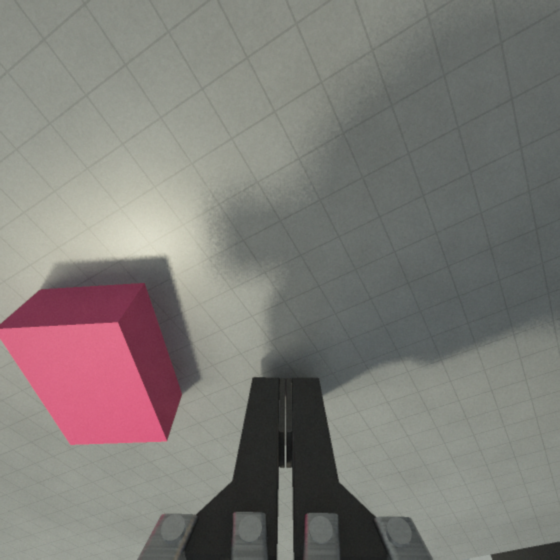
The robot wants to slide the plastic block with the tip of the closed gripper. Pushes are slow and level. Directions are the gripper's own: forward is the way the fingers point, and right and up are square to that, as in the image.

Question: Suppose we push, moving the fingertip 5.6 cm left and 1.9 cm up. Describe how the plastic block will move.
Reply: It slides along with almost no turn.

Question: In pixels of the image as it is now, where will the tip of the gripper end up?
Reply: [92, 351]

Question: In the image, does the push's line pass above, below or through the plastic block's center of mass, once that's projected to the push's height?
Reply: Through it

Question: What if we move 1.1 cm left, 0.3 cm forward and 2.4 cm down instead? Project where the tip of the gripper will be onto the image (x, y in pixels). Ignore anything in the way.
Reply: [254, 435]
